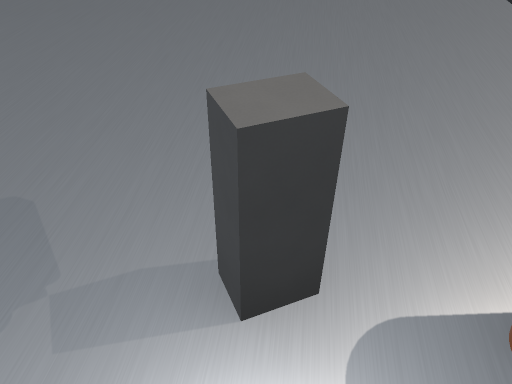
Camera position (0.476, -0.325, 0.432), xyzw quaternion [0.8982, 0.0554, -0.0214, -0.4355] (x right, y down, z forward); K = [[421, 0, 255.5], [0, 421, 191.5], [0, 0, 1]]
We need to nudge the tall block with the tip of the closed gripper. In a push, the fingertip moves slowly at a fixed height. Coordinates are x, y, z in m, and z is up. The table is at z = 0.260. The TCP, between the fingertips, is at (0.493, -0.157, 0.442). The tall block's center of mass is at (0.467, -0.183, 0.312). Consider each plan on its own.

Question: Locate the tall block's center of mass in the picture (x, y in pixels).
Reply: (270, 206)

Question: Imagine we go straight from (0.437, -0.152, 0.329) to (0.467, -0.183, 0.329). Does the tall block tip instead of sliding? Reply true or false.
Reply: true

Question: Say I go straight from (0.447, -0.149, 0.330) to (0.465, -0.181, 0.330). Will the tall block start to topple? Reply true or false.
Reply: true
